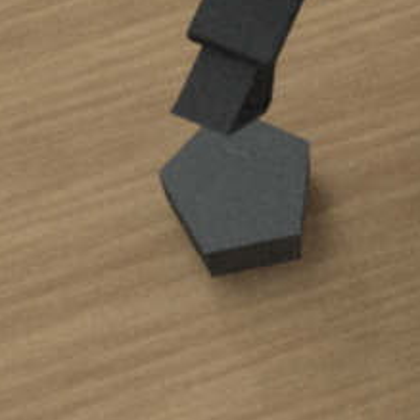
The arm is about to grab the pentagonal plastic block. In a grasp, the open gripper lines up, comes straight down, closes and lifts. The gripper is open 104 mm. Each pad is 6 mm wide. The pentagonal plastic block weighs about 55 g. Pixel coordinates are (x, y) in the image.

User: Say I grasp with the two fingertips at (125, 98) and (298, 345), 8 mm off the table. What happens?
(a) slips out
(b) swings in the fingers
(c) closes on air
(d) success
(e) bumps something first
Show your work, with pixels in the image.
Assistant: Way in: clear.
The fingers overlap it by 29 mm from their tips.
Width at the pads: 38 mm
Once gripped, the pads press on it about 20° from head-on.
Weight: about 55 g
Center of mass: (241, 195), 12 mm horizontally from the middle of where it's gripped
The pads can hold that.
Answer: d
